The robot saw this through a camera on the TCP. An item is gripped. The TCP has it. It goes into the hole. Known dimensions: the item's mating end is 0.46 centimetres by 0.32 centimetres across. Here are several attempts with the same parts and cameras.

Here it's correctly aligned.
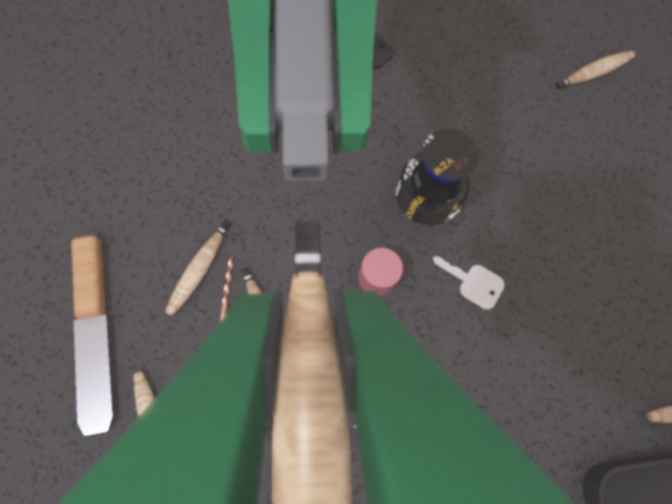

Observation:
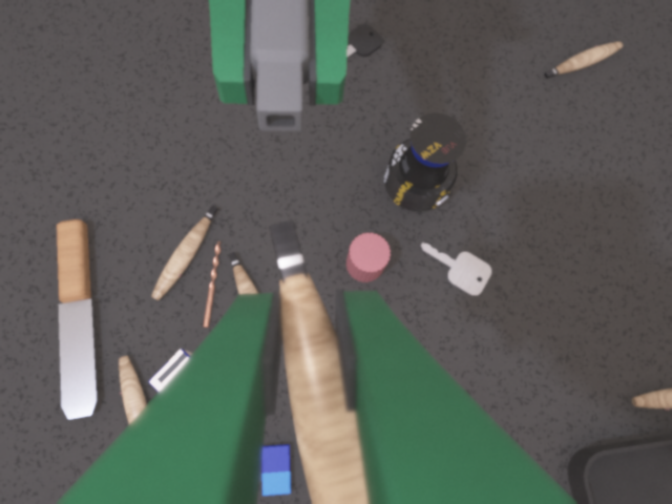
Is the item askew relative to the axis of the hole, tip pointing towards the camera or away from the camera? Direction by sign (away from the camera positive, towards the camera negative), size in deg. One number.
-8
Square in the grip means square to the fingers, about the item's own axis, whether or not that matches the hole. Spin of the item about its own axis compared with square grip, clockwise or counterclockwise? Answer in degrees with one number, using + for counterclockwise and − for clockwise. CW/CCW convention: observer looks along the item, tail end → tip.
-1
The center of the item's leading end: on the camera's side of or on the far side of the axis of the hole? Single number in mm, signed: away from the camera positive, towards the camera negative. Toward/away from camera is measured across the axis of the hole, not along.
1.5
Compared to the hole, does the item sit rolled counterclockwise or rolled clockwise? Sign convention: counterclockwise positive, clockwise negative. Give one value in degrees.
1
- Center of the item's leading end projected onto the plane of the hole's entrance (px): (281, 125)
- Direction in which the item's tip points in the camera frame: [-0.26, -0.95, 0.18]

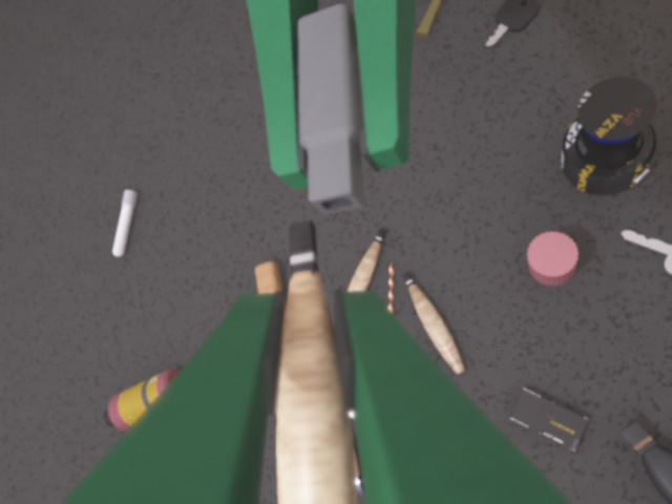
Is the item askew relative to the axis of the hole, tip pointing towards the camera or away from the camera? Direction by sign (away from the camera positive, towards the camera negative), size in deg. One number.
3
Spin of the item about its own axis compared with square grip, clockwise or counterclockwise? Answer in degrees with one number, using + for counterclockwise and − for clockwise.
20
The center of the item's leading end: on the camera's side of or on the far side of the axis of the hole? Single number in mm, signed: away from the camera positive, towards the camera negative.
2.9
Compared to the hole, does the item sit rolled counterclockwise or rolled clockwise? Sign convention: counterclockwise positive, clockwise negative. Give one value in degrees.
-5
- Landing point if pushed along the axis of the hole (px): (302, 211)
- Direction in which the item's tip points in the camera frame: [-0.08, -0.92, 0.39]

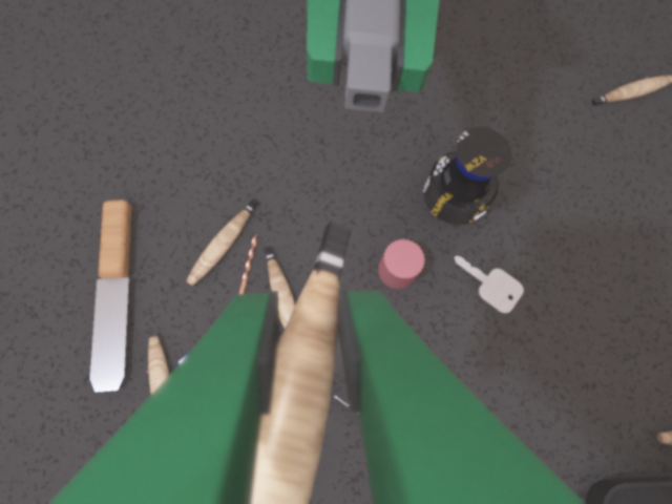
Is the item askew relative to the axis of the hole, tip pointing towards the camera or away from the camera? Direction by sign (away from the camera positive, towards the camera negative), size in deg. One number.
2
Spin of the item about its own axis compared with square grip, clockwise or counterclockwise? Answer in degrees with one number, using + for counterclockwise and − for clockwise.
-19
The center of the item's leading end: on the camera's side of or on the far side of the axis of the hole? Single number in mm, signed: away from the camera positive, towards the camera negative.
3.6
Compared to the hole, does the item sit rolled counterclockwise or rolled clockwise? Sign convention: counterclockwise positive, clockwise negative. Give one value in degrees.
-18
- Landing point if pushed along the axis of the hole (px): (346, 110)
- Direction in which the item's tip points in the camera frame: [0.22, -0.89, 0.40]

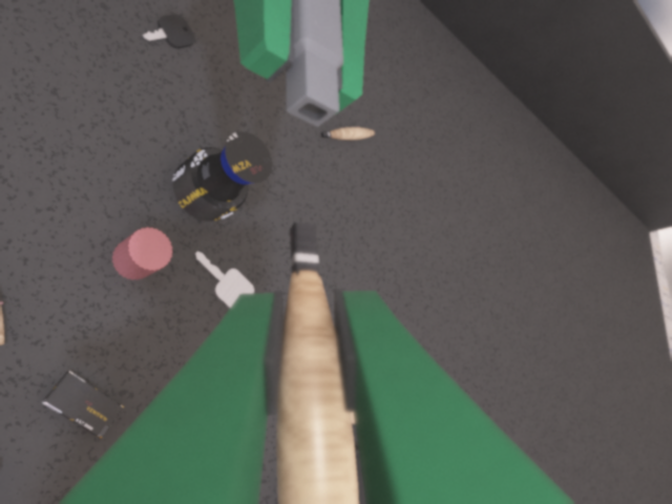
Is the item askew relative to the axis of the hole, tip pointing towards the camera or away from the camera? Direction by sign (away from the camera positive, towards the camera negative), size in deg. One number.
5
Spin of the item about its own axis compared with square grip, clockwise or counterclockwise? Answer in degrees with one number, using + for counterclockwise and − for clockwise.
-20
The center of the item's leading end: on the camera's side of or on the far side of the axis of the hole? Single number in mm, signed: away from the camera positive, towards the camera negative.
3.2
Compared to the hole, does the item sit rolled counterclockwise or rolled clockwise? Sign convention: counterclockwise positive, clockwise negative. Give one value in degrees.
19
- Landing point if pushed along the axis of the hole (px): (300, 122)
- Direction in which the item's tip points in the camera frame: [-0.08, -0.90, 0.43]
